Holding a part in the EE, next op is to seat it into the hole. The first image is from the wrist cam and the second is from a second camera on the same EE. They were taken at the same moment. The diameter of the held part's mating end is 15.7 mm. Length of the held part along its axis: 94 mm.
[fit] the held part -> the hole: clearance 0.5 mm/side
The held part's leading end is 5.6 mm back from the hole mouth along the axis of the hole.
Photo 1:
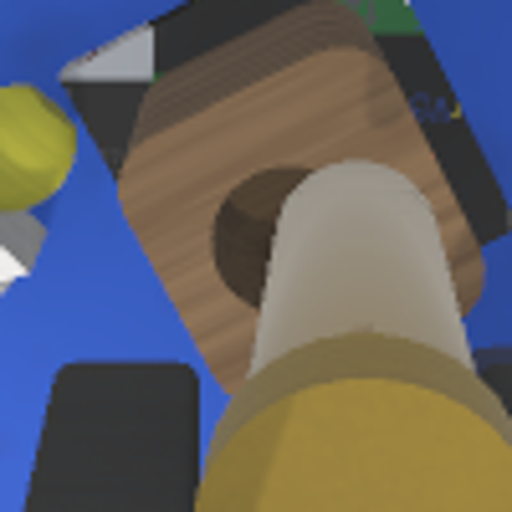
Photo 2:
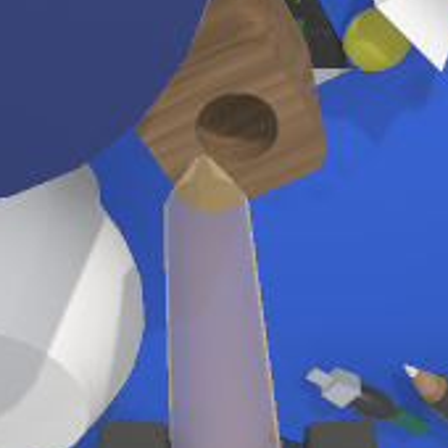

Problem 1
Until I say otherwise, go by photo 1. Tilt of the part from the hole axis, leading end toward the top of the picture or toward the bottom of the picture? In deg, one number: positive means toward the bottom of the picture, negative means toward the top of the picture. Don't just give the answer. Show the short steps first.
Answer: Leading end at [356, 213]
50 mm back along its center line: [360, 337]
If it were straight, that would be at [396, 367]
The difference has a component of 29.3 px toward the top of the picture
At about 12.42 px/mm, that's 29.3 / 12.42 = 2.4 mm
Its back end leans asin(2.4 / 50) = 3° that way, so its leading end points toward the bottom of the picture
Answer: 3
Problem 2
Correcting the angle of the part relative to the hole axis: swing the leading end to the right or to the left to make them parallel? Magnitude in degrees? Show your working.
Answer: Leading end at [356, 213]
50 mm back along its center line: [360, 337]
If it were straight, that would be at [396, 367]
The difference has a component of 36.9 px to the left
At about 13.0 px/mm, that's 36.9 / 13.0 = 2.8 mm
Its back end leans asin(2.8 / 50) = 3° that way, so its leading end points to the right
Answer: Left, 3°
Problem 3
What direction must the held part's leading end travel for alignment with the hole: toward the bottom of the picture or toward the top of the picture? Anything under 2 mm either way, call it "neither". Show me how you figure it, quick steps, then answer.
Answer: Leading end at [356, 213], hole at [288, 241]
Gap along the axis ≈ 5.6 mm
Pushed straight in, it lands at [352, 201]
Its miss has a component of 40.8 px toward the top of the picture
Scale that way ≈ 9.06 px/mm
Offset = 40.8 / 9.06 = 4.5 mm
Answer: Down
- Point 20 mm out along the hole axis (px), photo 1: [293, 293]
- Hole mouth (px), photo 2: [237, 128]
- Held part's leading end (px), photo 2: [203, 163]
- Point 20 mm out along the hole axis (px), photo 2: [239, 189]
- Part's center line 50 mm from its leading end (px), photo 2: [218, 360]
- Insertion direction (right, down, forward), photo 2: [-0.02, -0.52, 0.85]
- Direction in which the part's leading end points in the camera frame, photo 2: [-0.08, -0.56, 0.82]
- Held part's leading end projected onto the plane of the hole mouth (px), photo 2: [203, 147]
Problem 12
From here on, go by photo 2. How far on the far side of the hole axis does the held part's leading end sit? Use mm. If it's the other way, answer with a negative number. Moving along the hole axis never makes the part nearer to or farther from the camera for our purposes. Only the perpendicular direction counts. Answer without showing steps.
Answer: 4.5
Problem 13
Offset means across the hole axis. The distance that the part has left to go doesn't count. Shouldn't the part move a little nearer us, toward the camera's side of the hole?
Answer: Yes
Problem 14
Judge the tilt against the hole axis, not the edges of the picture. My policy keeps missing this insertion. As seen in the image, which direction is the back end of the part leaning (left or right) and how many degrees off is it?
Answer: Right, 3 degrees
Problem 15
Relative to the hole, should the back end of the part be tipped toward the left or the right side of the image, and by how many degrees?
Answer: Toward the left side, 3 degrees
